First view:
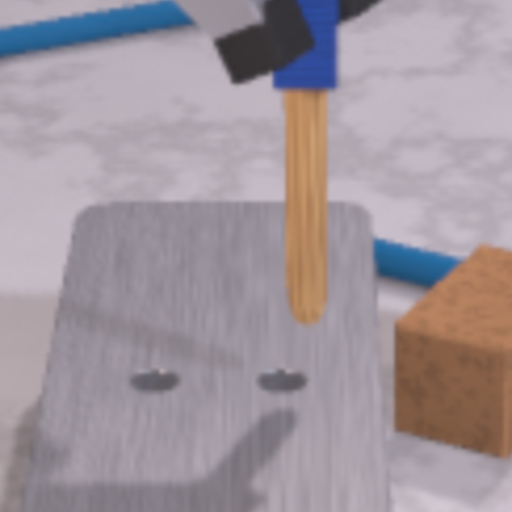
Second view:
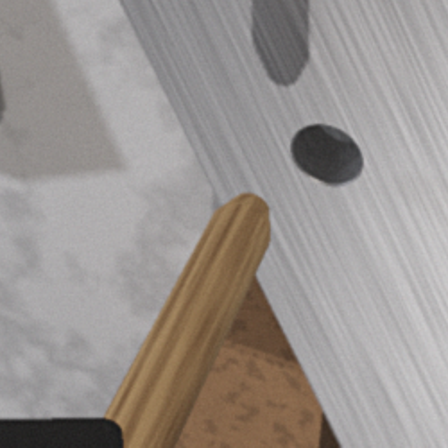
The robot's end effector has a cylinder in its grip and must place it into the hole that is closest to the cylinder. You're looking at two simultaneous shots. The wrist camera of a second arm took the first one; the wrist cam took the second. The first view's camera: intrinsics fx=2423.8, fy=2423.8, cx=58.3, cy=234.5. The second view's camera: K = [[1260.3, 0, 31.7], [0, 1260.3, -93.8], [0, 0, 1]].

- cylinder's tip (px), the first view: (307, 319)
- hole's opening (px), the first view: (281, 380)
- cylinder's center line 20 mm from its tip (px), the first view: (306, 187)
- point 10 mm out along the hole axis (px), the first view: (281, 317)
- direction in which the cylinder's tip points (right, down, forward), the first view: [0.05, 0.91, 0.40]
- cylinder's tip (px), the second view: (251, 208)
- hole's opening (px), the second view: (326, 155)
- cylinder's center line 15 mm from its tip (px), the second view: (197, 315)
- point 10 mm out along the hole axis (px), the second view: (297, 215)
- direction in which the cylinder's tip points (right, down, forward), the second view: [0.44, -0.42, 0.79]
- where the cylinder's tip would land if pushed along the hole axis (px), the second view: (285, 144)
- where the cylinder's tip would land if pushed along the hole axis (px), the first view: (307, 387)
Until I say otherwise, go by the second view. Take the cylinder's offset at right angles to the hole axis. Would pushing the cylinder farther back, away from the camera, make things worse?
Yes
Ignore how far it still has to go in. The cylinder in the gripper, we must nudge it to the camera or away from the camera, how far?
To the camera, 1.2 mm.
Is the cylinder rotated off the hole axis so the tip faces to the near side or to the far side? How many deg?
0.6 degrees to the near side
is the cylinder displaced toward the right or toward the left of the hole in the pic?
toward the left
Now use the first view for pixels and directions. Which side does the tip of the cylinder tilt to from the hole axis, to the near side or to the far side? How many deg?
1.0 degrees to the near side
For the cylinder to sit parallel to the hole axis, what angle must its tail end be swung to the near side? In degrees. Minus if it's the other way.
1.0
